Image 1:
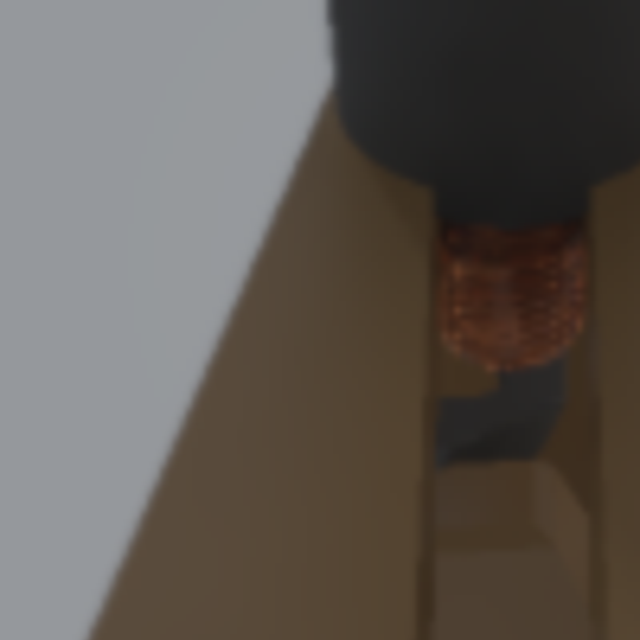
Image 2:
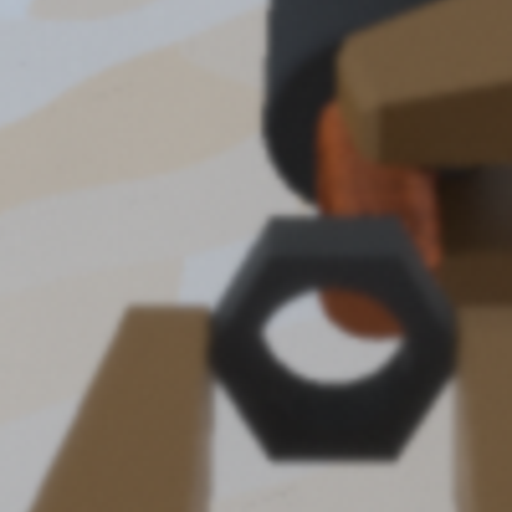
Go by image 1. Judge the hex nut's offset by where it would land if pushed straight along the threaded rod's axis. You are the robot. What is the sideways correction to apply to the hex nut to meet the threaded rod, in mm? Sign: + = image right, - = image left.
+3.1 mm
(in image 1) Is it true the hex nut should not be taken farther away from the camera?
Yes
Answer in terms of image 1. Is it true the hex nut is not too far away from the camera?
No
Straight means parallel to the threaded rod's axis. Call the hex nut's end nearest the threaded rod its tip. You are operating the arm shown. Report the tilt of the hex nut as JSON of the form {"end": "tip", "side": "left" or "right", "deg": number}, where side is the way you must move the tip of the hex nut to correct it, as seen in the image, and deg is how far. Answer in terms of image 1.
{"end": "tip", "side": "left", "deg": 13}
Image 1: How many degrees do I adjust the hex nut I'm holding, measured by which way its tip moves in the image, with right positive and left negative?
-13°
